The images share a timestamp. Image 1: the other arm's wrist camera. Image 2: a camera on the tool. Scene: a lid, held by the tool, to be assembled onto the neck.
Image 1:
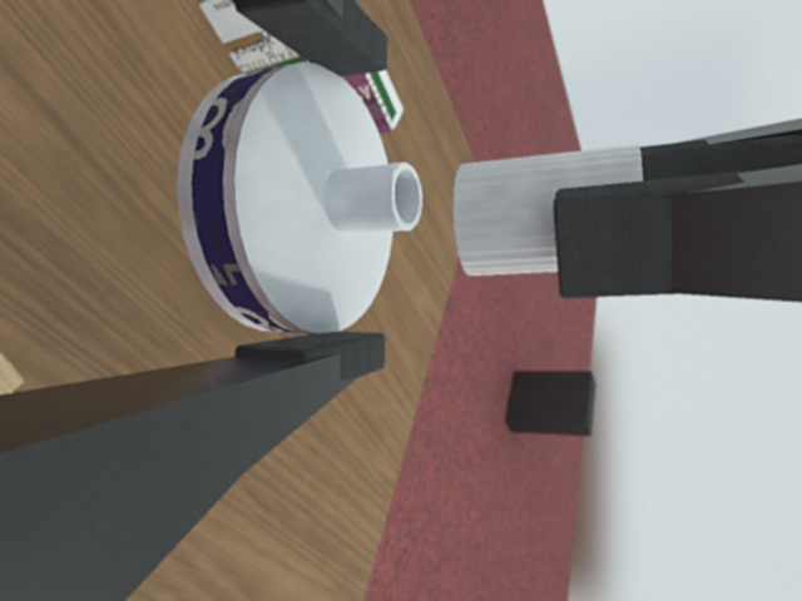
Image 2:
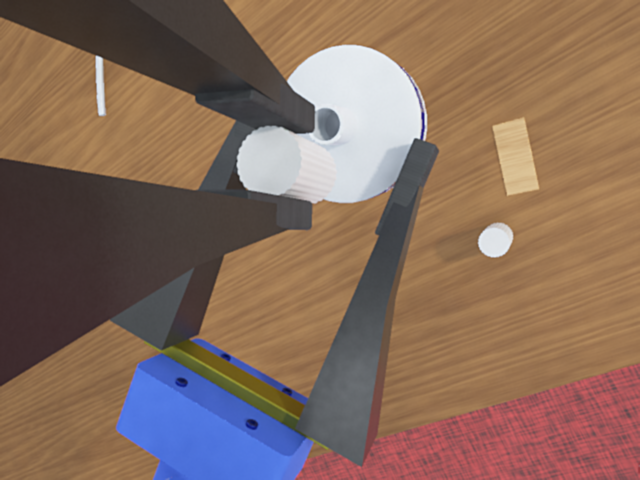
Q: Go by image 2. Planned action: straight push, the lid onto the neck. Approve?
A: Not yet. Swing the lid's back end 10° down in the image, pivoting on its leading end. Move the lid 16.8 mm up in the image and 1.5 mm away from the camera. Then guide it straight on.
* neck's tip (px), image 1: [407, 196]
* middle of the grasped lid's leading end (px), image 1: [466, 220]
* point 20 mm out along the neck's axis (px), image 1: [495, 190]
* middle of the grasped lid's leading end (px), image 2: [308, 174]
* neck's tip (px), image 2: [324, 124]
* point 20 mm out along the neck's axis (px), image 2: [302, 122]
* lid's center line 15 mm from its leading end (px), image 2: [289, 168]
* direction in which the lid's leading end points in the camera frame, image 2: [0.35, -0.01, 0.94]
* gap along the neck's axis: 20.0 mm
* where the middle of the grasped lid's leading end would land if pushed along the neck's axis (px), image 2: [329, 171]
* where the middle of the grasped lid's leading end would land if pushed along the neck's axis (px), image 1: [371, 224]
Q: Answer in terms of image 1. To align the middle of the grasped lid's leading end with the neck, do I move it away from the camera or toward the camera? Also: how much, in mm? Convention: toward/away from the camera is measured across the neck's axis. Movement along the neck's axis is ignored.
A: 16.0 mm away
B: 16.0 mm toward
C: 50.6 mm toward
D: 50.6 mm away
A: A
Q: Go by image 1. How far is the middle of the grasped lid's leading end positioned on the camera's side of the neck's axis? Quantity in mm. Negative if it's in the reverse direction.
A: 16.0
